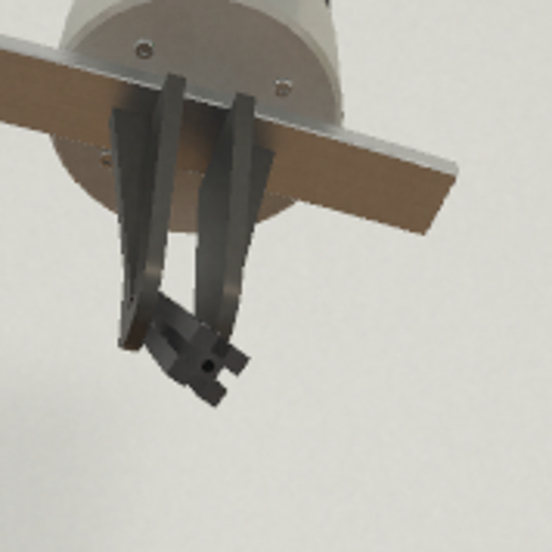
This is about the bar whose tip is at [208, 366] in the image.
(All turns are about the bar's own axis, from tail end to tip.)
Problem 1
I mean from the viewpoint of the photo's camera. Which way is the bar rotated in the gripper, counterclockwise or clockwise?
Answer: Clockwise
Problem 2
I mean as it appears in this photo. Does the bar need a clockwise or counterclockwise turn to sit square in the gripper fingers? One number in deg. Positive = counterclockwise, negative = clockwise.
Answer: 21
